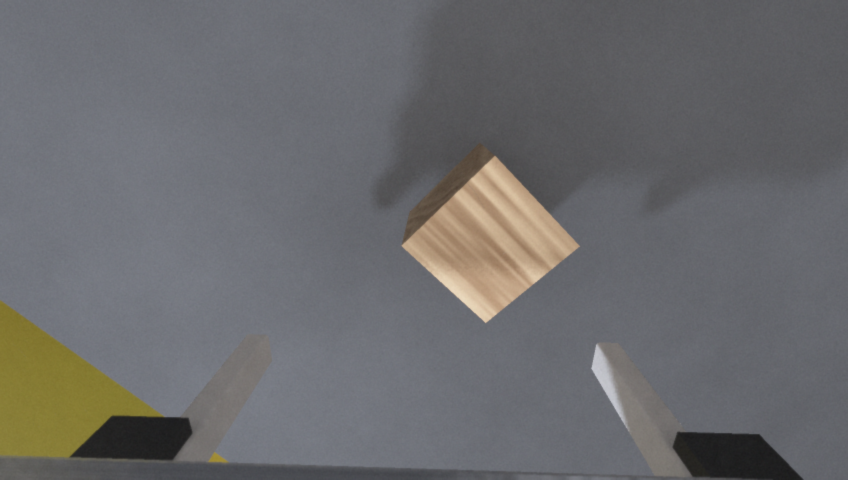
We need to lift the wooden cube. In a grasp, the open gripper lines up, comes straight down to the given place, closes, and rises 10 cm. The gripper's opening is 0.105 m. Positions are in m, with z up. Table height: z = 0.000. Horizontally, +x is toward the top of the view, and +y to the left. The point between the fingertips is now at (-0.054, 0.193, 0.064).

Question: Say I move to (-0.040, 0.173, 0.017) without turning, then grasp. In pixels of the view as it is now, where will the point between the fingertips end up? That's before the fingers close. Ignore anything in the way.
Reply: (479, 257)

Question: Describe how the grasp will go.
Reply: It slips out as the fingers close.
